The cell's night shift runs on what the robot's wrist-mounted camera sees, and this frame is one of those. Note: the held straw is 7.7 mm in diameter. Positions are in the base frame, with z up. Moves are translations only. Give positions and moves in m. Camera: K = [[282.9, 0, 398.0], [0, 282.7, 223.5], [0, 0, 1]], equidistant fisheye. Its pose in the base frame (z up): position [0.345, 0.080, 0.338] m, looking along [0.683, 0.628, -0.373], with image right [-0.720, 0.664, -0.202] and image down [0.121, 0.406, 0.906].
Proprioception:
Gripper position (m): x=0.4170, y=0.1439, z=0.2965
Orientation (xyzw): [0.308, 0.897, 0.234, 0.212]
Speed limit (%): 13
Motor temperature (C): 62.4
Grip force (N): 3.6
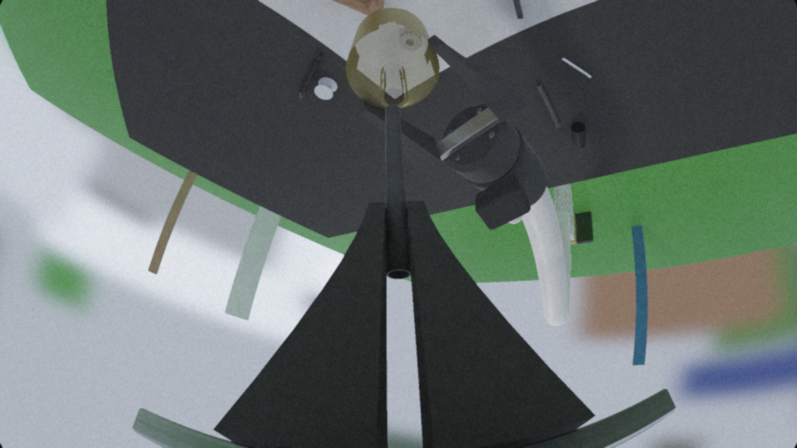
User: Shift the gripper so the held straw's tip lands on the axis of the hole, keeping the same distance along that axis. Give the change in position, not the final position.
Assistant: x=-0.0033, y=-0.0026, z=-0.0011
